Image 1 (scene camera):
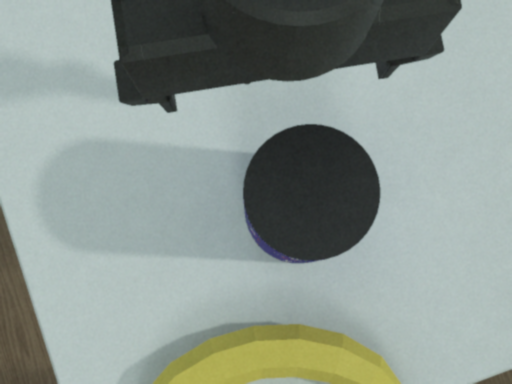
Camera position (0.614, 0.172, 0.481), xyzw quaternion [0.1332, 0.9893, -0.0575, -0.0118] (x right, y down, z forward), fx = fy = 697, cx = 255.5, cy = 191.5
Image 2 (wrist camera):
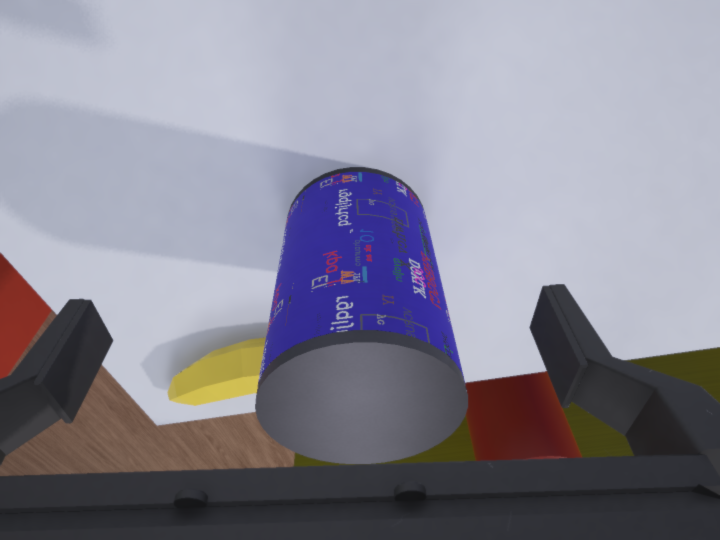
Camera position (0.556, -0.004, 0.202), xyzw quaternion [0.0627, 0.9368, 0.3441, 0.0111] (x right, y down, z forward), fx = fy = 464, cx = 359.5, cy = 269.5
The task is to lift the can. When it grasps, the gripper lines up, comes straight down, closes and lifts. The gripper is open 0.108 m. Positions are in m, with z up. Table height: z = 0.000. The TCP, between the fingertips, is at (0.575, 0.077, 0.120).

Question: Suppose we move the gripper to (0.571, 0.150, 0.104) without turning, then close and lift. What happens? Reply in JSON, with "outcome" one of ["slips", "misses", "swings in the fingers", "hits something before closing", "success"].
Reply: {"outcome": "success"}

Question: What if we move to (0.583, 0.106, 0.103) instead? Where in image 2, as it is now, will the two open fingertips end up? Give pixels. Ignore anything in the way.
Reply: (141, 344) and (479, 333)

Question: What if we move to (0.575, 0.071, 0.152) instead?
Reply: (18, 419) and (591, 401)

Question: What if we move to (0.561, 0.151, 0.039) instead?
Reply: (271, 300) and (494, 293)

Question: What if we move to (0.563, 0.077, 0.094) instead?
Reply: (176, 250) and (546, 239)

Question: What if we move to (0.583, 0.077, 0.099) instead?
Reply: (103, 268) and (480, 257)

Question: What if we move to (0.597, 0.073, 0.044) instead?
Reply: (123, 169) and (412, 161)

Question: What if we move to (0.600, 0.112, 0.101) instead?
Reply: (102, 358) and (427, 348)
